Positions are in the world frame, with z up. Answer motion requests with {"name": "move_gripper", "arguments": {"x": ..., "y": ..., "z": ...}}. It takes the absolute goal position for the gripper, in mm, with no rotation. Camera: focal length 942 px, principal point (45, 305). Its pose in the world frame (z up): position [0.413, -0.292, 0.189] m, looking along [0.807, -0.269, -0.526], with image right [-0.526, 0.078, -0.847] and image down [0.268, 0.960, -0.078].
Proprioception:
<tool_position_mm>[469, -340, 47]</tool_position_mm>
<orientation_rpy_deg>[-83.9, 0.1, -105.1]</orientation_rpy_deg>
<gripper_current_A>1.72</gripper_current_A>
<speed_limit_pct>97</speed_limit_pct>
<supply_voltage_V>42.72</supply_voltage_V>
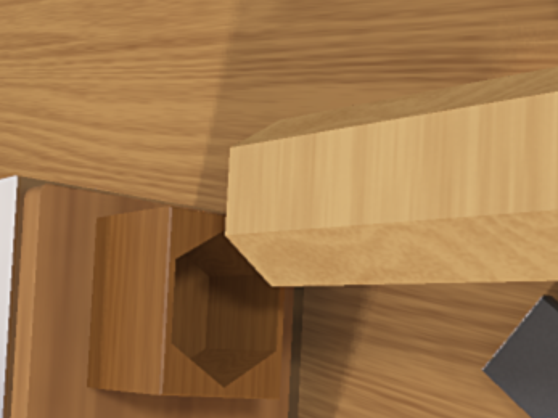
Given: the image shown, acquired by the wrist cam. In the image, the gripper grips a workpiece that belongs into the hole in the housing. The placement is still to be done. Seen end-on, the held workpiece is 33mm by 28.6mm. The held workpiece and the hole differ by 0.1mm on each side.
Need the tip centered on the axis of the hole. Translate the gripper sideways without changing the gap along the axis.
{"name": "move_gripper", "arguments": {"x": 474, "y": -320, "z": 48}}
